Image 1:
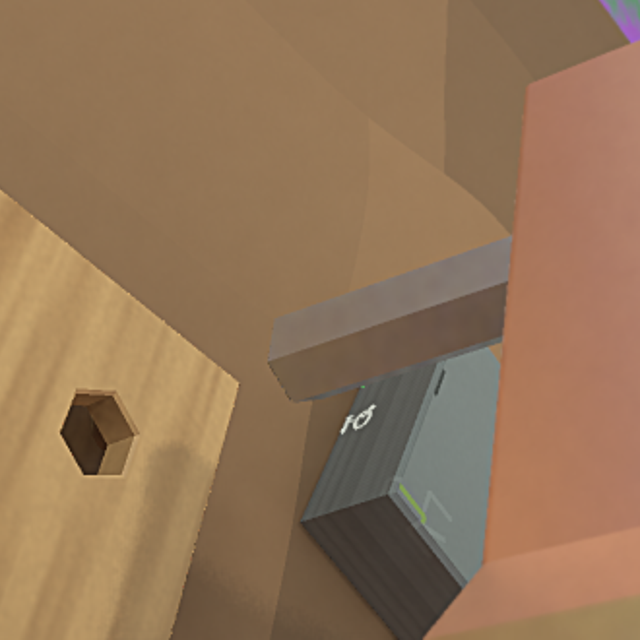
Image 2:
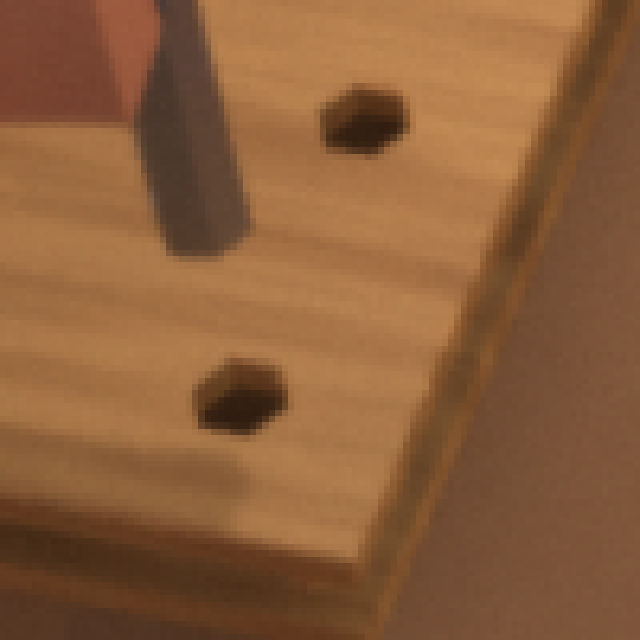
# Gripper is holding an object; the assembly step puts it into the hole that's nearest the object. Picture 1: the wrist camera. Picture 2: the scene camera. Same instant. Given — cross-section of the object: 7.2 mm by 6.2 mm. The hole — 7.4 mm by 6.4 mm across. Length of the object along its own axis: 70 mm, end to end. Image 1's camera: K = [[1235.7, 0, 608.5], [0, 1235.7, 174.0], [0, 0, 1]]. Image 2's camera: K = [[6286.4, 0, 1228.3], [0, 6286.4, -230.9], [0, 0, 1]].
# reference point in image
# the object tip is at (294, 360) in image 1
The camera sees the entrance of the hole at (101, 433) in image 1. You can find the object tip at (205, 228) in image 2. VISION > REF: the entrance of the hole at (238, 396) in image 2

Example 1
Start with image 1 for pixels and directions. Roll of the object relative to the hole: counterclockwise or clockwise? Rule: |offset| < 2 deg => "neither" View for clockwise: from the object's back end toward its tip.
Counterclockwise

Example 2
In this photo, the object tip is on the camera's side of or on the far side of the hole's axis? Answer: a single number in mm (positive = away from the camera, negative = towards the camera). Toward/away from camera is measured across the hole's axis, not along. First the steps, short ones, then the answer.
Image 1: tip at (294, 360), hole at (101, 433)
Image 2: tip at (205, 228), hole at (238, 396)
Let g be the gap along the axis, d the offset away from image 1's camera, and s the offset downward in image 1
s ≈ -0.1 mm
In image 1 it looks 13.7 mm out along the axis: 0.72 g + 0.7 d = 13.7
In image 2 it looks 12.1 mm out along the axis: 0.64 g - 0.73 d - 0.24 s = 12.1
Solving: g = 19.0 mm, d = 0.1 mm
Answer: 0.1

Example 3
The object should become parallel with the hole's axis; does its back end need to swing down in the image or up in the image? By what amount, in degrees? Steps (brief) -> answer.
Tip at (294, 360)
10 mm back along its center line: (408, 322)
If it were straight, that would be at (406, 318)
The difference has a component of 4.4 px down in the image
At about 14.26 px/mm, that's 4.4 / 14.26 = 0.3 mm
Its back end leans asin(0.3 / 10) = 2° that way, so its tip points up in the image
Answer: Up, 2 deg

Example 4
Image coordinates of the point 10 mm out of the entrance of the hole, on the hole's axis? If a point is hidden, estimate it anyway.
(199, 396)

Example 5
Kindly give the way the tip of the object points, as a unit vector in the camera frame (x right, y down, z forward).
[-0.89, 0.32, 0.34]

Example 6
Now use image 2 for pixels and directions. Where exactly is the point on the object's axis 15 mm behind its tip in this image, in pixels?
(170, 91)

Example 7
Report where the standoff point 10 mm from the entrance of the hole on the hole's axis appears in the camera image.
(220, 309)

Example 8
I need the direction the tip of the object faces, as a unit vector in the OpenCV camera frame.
[0.04, 0.69, 0.72]

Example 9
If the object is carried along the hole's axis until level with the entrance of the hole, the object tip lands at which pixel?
(239, 396)

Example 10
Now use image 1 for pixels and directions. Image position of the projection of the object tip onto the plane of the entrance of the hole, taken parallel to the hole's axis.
(101, 432)
